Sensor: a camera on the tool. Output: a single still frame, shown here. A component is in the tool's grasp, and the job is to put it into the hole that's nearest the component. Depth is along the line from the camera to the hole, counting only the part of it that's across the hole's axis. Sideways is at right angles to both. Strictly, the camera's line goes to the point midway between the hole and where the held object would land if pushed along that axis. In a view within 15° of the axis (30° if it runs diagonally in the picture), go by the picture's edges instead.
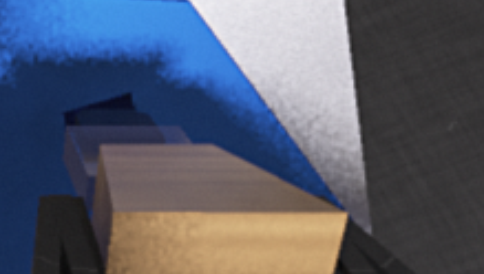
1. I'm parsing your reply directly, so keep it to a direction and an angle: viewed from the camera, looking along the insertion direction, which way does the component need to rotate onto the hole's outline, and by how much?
counterclockwise 18°
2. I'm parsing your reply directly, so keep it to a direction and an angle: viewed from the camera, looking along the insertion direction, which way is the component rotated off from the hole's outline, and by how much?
clockwise 18°
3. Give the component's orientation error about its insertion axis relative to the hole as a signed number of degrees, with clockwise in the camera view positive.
18°
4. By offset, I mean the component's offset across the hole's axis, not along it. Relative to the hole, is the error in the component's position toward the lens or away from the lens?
Toward the lens
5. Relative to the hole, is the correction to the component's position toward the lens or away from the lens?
Away from the lens
